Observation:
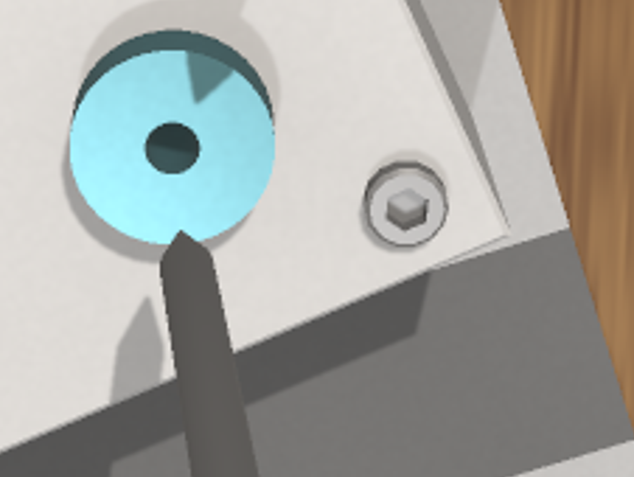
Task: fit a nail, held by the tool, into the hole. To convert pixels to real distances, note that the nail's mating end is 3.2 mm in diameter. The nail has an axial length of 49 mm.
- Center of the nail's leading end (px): (180, 234)
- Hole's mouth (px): (172, 148)
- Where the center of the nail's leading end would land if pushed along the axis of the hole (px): (181, 177)
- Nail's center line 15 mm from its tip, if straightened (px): (179, 344)
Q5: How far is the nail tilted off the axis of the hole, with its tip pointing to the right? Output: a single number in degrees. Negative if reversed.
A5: -5
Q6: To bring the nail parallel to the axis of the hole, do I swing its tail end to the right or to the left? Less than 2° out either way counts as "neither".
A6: Left
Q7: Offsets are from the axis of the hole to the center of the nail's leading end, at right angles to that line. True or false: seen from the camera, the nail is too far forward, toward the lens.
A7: False
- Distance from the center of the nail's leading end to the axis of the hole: 2.1 mm
